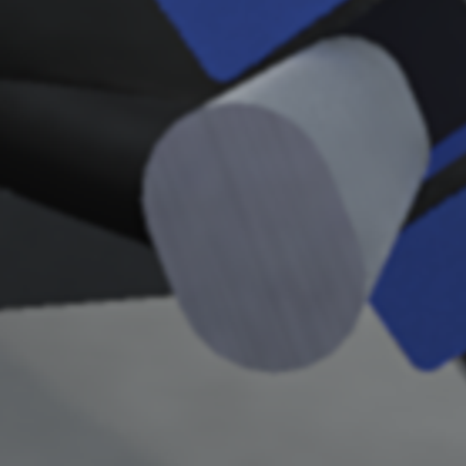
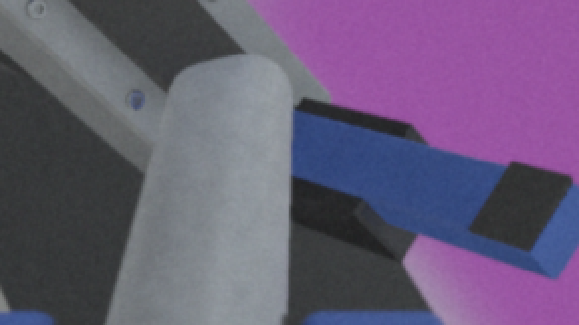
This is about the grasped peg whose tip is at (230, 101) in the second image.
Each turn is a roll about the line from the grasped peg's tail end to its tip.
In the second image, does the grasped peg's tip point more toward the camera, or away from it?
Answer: away
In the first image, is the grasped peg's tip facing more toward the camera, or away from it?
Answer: toward
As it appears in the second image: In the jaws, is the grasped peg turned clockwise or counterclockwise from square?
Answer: counterclockwise
